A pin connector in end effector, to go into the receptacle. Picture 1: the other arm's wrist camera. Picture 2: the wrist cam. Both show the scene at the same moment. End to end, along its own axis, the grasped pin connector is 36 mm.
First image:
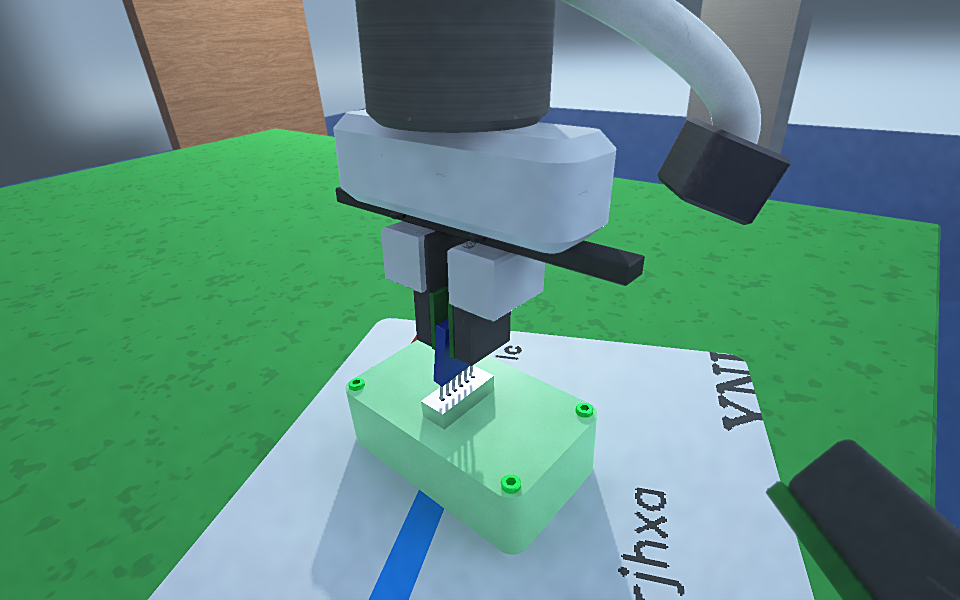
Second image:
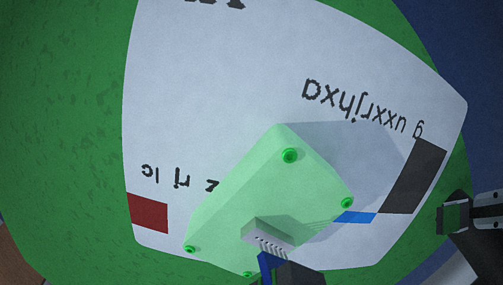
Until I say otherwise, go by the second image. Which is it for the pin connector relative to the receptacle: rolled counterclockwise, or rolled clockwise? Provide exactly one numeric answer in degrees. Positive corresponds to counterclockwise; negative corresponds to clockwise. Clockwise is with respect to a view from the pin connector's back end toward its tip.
1.6
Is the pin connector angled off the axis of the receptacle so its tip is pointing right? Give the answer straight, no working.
no
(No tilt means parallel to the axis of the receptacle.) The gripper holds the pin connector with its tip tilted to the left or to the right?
The tip is tilted to the left.
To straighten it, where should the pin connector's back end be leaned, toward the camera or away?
It should be leaned away from the camera.
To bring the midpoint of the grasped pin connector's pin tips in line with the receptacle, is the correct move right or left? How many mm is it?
1.3 mm left
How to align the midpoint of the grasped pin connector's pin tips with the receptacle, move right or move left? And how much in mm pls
1.3 mm left
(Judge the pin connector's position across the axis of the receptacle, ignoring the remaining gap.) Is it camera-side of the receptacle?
No.
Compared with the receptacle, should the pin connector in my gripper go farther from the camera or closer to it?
It should go closer to the camera.
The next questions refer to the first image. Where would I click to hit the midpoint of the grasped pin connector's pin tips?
(456, 386)
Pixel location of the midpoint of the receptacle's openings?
(458, 387)
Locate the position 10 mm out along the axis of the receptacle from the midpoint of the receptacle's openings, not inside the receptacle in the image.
(456, 367)
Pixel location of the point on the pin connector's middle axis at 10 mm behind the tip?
(457, 368)
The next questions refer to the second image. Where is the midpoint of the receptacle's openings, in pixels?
(269, 244)
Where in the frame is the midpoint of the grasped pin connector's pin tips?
(272, 247)
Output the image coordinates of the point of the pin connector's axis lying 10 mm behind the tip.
(276, 260)
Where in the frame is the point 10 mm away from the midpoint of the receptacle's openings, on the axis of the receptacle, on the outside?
(271, 259)
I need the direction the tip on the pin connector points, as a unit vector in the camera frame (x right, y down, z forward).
[-0.15, -0.26, 0.95]
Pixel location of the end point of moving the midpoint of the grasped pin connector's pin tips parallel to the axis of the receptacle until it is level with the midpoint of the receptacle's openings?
(272, 244)
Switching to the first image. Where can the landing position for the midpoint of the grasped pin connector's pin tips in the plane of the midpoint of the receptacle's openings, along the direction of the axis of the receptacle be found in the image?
(456, 390)
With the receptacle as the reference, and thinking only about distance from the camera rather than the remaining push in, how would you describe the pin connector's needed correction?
Further from the camera
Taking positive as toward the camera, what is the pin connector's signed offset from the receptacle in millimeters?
+1.3 mm
